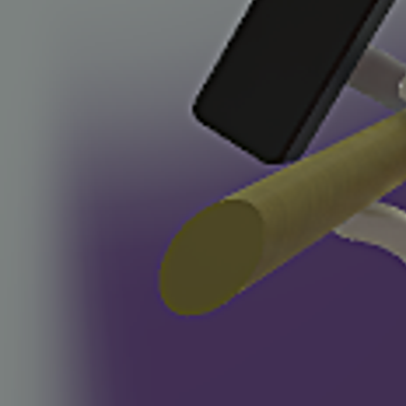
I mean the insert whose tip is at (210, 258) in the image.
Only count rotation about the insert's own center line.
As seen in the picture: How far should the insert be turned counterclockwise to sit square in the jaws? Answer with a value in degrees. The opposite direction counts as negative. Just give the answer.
9

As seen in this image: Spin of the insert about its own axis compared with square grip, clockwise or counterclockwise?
clockwise

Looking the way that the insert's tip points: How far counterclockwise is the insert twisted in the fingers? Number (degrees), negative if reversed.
9
